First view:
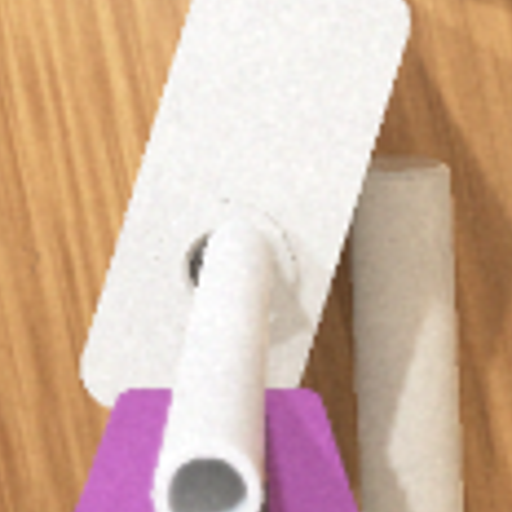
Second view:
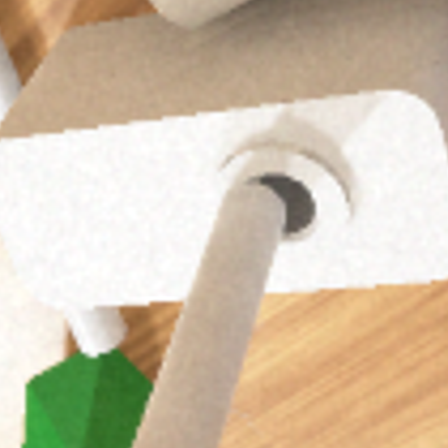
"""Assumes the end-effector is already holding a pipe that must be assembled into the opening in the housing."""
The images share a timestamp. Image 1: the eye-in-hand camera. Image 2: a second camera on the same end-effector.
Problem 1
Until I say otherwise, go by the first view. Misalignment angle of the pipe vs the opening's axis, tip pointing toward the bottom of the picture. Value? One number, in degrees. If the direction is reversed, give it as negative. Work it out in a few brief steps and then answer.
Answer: Tip at (238, 253)
50 mm back along its center line: (223, 367)
If it were straight, that would be at (239, 360)
The difference has a component of 7.5 px toward the bottom of the picture
At about 9.06 px/mm, that's 7.5 / 9.06 = 0.8 mm
Its back end leans asin(0.8 / 50) = 1° that way, so its tip points toward the top of the picture
Answer: -1
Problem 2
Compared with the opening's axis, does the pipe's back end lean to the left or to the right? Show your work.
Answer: Tip at (238, 253)
50 mm back along its center line: (223, 367)
If it were straight, that would be at (239, 360)
The difference has a component of 15.7 px to the left
At about 9.11 px/mm, that's 15.7 / 9.11 = 1.7 mm
Its back end leans asin(1.7 / 50) = 2° that way, so its tip points to the right
Answer: Left
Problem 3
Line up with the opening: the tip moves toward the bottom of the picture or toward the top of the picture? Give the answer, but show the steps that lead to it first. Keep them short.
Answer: Tip at (238, 253), opening at (224, 270)
Gap along the axis ≈ 1.3 mm
Pushed straight in, it lands at (238, 251)
Its miss has a component of 19.1 px toward the top of the picture
Scale that way ≈ 6.9 px/mm
Offset = 19.1 / 6.9 = 2.8 mm
Answer: Down
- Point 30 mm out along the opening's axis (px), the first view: (223, 330)
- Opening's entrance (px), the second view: (279, 208)
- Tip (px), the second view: (253, 210)
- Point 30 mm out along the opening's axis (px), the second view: (227, 350)
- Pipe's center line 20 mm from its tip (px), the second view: (223, 303)
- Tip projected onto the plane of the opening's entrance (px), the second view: (255, 204)
